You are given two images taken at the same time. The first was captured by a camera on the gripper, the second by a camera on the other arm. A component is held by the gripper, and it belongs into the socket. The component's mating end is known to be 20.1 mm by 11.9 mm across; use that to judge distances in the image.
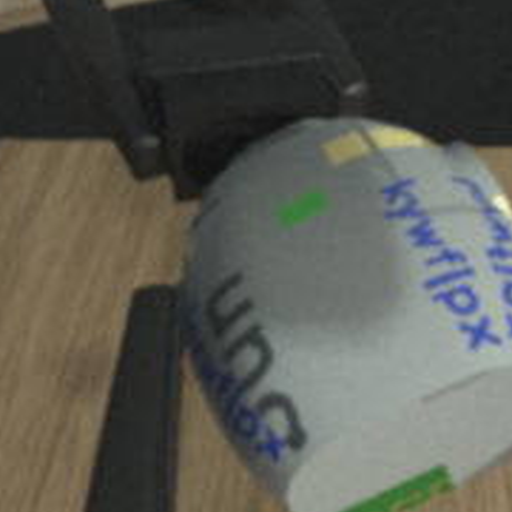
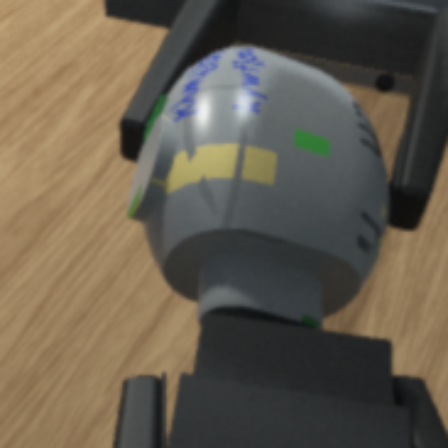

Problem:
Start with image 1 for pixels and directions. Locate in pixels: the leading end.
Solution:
(282, 159)
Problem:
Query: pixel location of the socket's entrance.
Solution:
(251, 152)
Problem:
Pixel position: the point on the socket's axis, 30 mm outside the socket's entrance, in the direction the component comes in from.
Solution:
(295, 291)
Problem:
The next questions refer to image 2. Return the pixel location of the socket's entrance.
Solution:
(287, 354)
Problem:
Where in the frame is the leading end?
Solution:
(259, 330)
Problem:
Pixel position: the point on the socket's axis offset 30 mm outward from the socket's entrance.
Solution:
(299, 204)
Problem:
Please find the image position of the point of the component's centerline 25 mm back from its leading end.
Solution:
(262, 206)
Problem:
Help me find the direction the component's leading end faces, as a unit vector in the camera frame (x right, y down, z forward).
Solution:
[-0.10, 0.81, -0.57]
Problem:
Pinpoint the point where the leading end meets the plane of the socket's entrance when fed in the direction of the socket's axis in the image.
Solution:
(257, 348)
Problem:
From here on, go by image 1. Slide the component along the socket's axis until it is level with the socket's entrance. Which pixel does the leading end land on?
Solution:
(278, 146)
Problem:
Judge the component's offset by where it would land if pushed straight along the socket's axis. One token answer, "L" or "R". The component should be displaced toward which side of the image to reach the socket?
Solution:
L
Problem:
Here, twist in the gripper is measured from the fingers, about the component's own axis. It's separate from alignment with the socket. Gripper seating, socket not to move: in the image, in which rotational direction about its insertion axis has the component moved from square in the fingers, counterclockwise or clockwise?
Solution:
Counterclockwise
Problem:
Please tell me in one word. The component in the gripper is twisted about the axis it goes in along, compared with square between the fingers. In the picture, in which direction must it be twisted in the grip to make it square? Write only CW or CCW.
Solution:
CW
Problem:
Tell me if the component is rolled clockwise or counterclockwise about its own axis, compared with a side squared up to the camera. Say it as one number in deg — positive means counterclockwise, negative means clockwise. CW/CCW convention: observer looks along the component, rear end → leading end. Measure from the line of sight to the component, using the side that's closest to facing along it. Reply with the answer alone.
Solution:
0
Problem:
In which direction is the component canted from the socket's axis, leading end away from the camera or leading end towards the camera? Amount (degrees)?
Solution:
1 degree towards
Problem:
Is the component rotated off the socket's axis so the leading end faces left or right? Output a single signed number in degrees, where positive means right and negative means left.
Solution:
-4
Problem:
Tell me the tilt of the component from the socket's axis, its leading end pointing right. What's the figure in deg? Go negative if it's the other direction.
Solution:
-4
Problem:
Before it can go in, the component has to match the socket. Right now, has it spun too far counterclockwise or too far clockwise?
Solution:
counterclockwise
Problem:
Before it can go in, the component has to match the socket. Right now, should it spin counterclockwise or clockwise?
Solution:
clockwise
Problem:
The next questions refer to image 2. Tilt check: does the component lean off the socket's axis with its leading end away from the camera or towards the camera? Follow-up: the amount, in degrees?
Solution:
0 degrees
